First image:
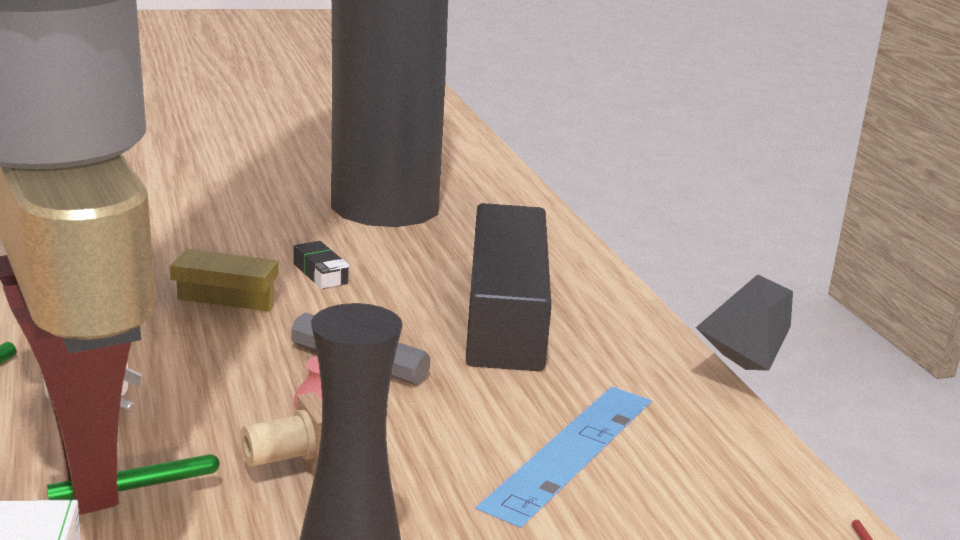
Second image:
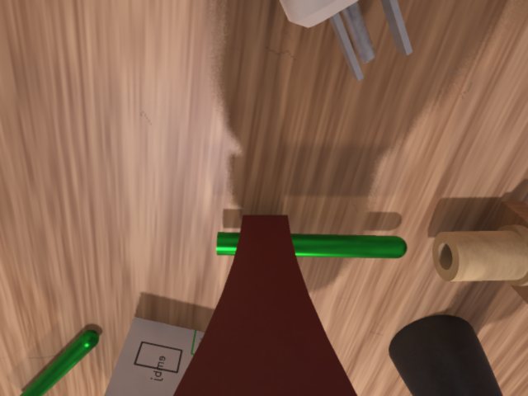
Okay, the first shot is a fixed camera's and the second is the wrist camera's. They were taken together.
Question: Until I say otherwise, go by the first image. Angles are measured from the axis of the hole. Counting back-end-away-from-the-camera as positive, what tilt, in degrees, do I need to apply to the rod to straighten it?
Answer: -2.2 degrees
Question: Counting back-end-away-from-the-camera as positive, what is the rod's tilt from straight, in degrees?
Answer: 2.2 degrees
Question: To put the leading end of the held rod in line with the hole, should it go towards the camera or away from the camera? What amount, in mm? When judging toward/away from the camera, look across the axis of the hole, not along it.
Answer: towards, 3.1 mm
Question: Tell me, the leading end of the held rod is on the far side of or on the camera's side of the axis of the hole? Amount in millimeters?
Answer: far side, 3.1 mm
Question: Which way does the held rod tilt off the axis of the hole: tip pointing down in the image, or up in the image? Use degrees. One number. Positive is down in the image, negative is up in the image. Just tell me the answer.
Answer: 1.0
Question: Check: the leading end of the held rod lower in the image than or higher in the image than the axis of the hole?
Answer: lower
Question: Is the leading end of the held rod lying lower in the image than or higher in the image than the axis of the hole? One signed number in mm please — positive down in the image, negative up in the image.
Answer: 4.1
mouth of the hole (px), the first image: [247, 446]
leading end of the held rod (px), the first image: [219, 462]
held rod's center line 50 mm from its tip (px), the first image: [96, 485]
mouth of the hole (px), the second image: [444, 256]
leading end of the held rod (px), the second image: [406, 247]
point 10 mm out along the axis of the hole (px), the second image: [416, 256]
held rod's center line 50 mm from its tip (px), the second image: [269, 244]
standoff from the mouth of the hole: 11.9 mm
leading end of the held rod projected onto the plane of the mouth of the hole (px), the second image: [438, 246]
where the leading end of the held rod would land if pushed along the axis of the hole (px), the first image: [247, 456]
